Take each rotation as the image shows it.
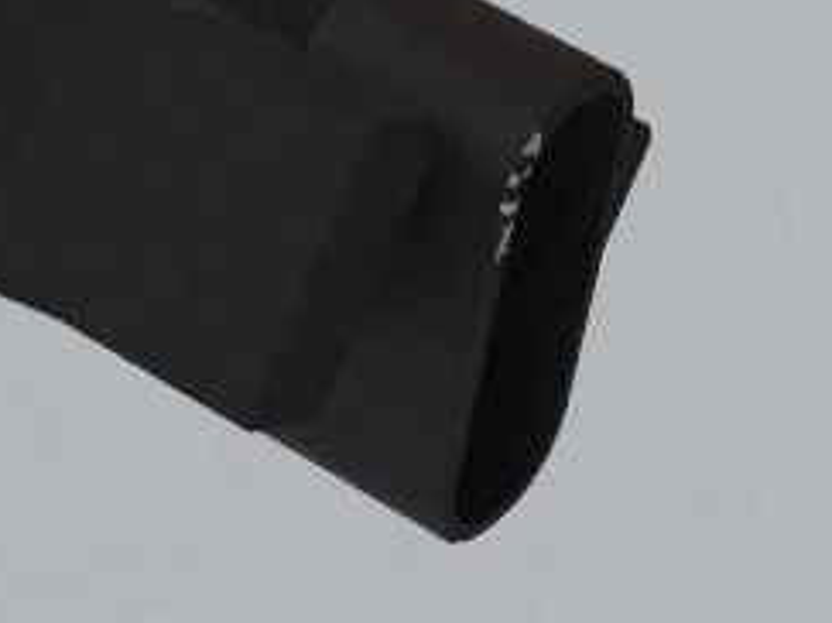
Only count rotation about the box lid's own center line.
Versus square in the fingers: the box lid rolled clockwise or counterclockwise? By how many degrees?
counterclockwise, 24°
